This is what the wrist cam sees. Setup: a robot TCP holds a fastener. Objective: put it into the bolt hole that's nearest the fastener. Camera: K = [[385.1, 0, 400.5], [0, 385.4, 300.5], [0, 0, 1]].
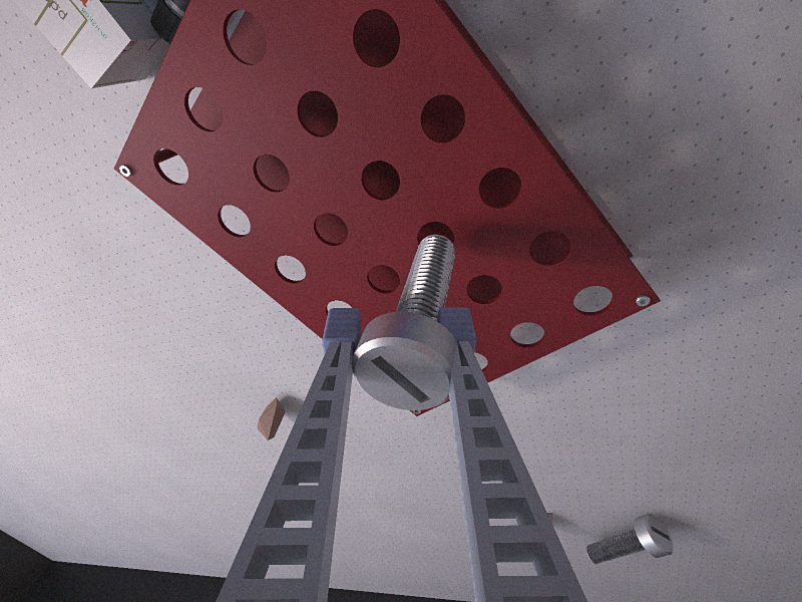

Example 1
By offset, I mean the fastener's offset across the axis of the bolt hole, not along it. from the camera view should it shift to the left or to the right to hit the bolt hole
to the left

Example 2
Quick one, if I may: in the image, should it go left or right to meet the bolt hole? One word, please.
left

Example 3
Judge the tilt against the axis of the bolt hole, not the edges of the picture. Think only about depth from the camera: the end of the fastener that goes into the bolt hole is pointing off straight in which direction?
Toward the camera
